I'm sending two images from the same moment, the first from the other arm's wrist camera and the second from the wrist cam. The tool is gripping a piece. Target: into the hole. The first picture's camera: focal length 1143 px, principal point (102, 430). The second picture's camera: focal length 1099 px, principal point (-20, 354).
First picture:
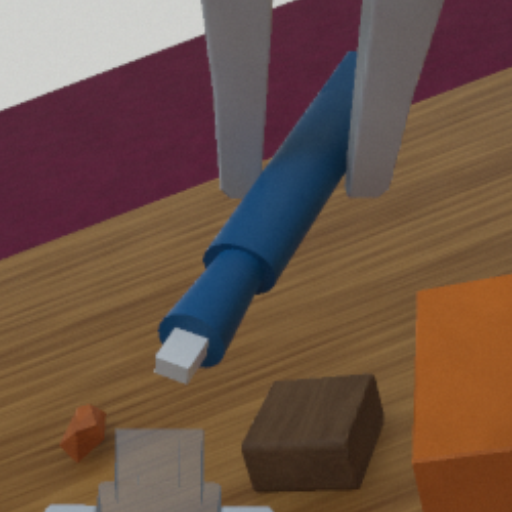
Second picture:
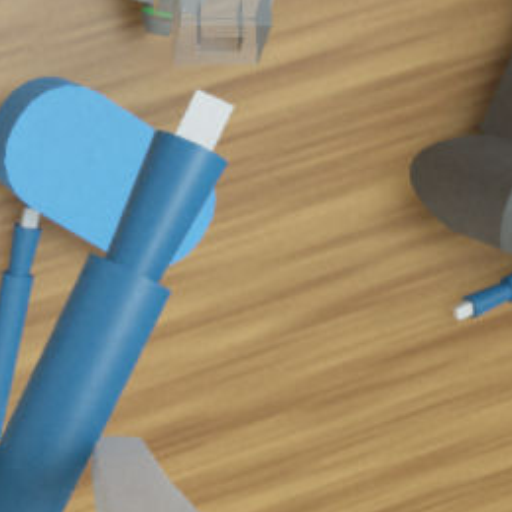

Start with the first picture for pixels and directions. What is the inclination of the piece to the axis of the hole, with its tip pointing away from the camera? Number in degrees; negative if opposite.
-21
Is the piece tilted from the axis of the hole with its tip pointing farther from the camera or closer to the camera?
Closer
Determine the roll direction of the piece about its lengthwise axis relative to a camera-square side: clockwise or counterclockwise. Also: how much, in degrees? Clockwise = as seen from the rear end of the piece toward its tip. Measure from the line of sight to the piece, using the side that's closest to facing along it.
20° clockwise
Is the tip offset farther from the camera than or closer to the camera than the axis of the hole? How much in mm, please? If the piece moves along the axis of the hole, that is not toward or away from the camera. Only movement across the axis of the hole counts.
2 mm closer
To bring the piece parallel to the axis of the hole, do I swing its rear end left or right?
Left
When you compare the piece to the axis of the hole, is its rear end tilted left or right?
Right
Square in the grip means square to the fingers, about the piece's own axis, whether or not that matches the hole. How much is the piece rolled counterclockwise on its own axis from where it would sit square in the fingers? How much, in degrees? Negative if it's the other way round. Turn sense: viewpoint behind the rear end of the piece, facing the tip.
+3
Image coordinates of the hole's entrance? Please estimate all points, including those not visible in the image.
(159, 442)
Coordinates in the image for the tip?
(171, 370)
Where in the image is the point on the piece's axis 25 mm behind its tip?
(264, 232)
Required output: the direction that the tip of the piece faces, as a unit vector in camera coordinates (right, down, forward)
[-0.46, 0.66, -0.60]
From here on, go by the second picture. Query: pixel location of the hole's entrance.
(220, 46)
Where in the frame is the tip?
(214, 99)
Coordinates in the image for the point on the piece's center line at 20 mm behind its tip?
(119, 294)
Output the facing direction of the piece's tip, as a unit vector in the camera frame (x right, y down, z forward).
[0.43, -0.90, -0.10]
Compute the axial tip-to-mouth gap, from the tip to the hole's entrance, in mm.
7
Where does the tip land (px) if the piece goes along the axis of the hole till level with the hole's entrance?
(211, 34)
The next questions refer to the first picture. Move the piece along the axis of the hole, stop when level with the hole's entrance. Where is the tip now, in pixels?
(171, 434)
